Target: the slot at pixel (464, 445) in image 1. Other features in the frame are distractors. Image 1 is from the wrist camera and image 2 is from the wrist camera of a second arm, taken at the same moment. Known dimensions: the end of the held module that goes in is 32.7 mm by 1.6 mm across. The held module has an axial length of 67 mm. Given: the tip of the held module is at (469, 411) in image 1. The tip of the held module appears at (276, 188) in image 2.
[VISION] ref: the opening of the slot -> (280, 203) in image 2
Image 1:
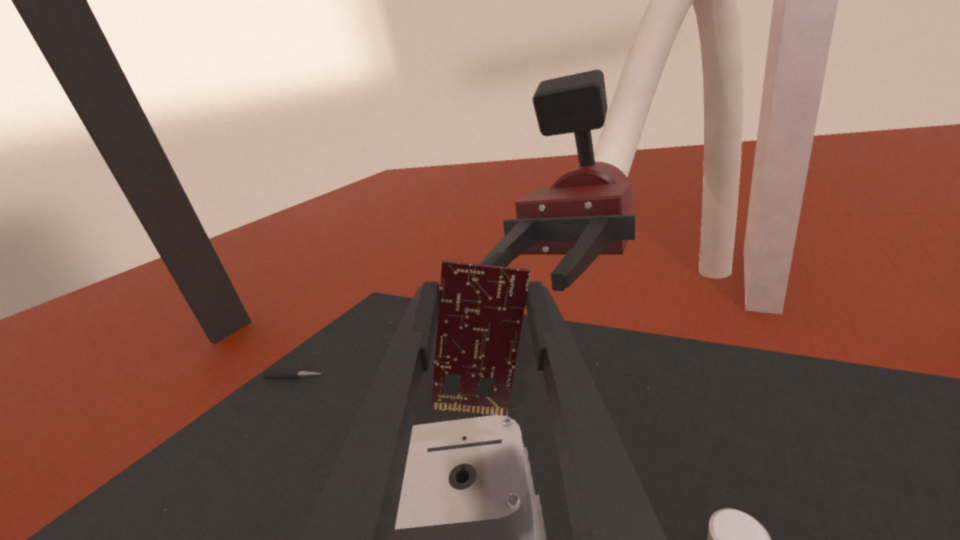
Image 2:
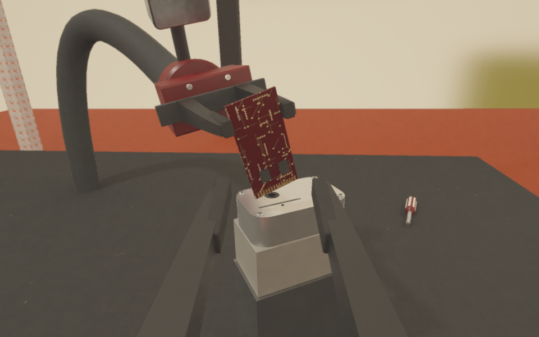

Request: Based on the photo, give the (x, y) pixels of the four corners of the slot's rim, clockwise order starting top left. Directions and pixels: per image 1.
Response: (427, 448), (501, 439), (501, 443), (426, 452)
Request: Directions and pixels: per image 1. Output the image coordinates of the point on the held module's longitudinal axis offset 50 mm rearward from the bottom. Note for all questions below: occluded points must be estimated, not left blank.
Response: (481, 307)
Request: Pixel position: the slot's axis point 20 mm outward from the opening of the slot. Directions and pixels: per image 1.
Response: (454, 412)
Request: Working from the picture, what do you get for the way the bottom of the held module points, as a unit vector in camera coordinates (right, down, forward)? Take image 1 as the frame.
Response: [-0.10, 0.93, 0.36]
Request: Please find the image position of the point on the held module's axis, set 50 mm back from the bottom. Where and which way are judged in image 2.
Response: (257, 123)
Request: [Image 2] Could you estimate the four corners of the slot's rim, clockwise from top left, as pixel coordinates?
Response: (258, 207), (299, 197), (301, 199), (259, 208)
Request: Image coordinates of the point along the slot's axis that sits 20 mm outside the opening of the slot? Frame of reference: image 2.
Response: (280, 177)
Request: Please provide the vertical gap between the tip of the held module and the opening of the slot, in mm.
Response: 14.3 mm
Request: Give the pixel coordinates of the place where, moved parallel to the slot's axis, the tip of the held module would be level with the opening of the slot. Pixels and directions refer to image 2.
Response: (277, 207)
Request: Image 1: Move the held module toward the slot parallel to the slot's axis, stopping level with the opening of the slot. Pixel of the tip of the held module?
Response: (475, 435)
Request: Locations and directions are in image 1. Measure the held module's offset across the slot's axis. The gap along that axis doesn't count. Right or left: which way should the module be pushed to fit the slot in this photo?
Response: It should be pushed to the left.
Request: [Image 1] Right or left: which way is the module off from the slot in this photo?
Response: It's off to the right.
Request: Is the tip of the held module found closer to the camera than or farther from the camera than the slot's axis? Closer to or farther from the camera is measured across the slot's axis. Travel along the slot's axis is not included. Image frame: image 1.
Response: farther
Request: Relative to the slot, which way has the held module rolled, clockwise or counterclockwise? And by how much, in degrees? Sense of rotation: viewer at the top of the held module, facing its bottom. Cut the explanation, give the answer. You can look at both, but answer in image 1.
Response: 0°
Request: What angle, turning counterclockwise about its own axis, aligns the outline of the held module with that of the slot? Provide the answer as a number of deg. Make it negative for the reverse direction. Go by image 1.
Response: 0
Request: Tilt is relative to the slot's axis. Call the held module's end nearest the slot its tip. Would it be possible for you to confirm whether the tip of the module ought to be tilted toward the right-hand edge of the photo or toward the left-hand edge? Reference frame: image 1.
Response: It ought to be tilted toward the right-hand edge.
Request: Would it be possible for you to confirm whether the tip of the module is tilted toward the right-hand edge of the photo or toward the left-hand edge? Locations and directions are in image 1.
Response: It is tilted toward the left-hand edge.
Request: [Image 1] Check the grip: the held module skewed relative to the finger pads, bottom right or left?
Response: left
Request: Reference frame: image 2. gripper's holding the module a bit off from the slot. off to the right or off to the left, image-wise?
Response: to the left
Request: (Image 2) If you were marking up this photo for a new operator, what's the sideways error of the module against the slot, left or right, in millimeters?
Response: Left, 2.3 mm
